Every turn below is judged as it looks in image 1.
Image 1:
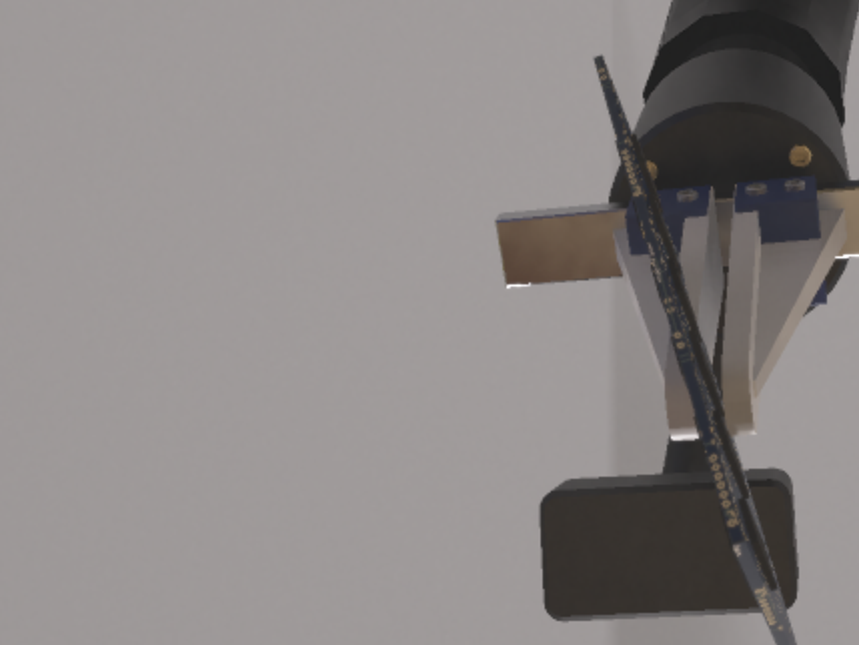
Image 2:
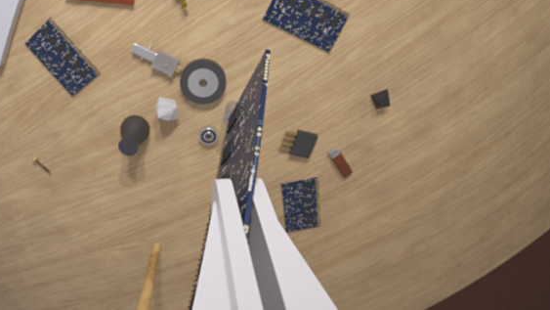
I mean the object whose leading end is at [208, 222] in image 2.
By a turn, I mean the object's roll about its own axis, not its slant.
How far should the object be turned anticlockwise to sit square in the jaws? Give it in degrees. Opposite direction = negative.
-13.2
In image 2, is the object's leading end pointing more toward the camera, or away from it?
away
